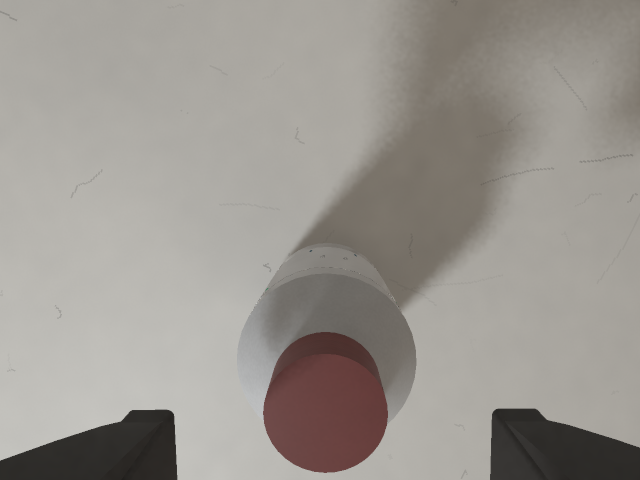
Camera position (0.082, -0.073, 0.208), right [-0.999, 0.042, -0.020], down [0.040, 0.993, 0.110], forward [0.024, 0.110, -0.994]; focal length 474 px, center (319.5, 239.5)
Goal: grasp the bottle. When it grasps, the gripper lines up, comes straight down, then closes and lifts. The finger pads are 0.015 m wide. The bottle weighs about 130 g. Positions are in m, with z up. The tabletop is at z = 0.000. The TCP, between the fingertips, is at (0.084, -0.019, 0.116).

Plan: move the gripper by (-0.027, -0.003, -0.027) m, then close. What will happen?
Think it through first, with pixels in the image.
Open fingertips: (312, 379) and (561, 378)
Their height above the table: 0.089 m
Way in: a finger hits the bottle at (304, 372).
Answer: A finger hits the bottle on the way in.

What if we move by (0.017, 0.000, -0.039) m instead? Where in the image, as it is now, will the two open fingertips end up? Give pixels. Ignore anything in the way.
(162, 377) and (384, 376)

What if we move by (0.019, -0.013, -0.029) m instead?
(138, 345) and (380, 344)
